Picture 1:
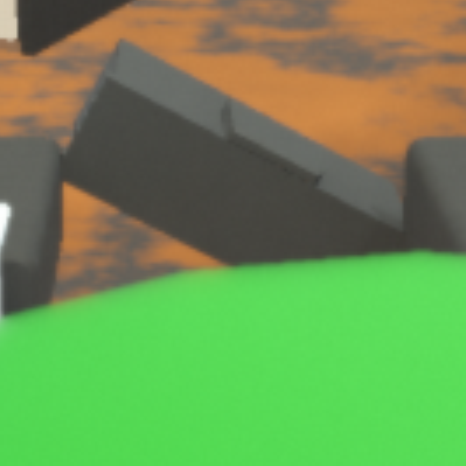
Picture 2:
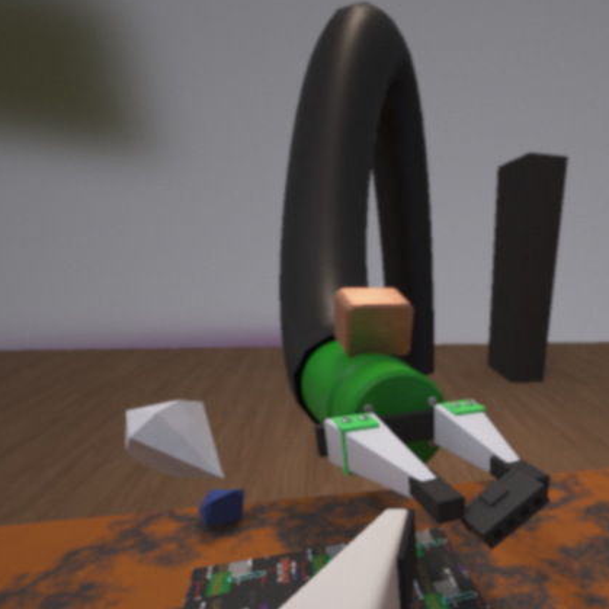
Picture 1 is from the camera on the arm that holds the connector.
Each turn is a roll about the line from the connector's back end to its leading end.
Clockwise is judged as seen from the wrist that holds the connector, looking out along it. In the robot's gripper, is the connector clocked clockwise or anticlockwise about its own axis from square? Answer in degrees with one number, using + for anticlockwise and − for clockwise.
-28.6
